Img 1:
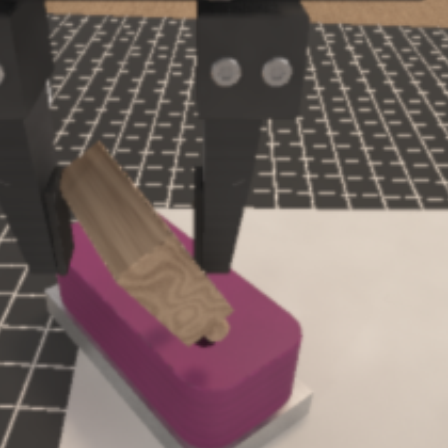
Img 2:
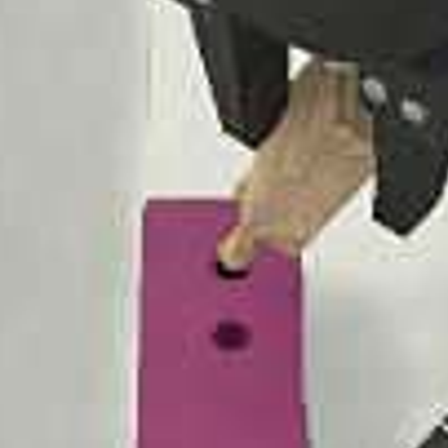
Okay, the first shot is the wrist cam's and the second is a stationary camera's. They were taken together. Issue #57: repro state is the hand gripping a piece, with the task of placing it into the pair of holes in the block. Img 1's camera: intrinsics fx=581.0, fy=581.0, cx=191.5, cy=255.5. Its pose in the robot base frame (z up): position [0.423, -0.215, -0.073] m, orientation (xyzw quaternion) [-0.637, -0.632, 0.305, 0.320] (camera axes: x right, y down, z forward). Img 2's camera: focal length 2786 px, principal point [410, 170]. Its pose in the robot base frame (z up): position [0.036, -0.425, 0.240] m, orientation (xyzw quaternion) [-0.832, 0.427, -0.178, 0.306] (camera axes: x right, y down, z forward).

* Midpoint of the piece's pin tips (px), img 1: [200, 306]
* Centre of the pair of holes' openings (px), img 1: [184, 318]
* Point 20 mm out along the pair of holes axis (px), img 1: [185, 261]
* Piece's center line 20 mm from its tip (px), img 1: [167, 271]
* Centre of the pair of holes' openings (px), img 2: [231, 298]
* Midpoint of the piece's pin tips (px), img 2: [238, 228]
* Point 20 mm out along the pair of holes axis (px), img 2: [230, 232]
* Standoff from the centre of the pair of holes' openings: 11.3 mm
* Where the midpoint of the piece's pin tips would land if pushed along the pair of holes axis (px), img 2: [239, 265]
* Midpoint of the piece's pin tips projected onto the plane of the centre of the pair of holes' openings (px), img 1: [199, 337]
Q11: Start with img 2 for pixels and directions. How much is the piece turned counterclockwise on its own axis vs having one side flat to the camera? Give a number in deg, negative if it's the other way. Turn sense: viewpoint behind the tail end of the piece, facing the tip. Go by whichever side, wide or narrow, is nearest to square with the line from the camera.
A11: 20
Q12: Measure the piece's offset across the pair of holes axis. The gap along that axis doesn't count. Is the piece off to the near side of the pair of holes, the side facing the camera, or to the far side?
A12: far
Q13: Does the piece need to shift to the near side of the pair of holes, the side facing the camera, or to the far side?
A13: near
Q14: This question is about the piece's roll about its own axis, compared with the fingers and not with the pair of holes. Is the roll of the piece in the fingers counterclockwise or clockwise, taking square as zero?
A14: Counterclockwise
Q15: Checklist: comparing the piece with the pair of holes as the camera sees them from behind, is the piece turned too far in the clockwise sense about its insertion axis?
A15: Yes
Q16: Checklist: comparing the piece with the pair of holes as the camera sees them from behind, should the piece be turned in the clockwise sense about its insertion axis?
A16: No
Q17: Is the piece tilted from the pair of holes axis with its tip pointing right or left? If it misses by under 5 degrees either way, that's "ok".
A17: Left
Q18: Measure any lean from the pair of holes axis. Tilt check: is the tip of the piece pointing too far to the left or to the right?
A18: left
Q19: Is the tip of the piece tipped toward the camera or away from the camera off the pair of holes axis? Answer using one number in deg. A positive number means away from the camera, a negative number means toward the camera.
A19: -1
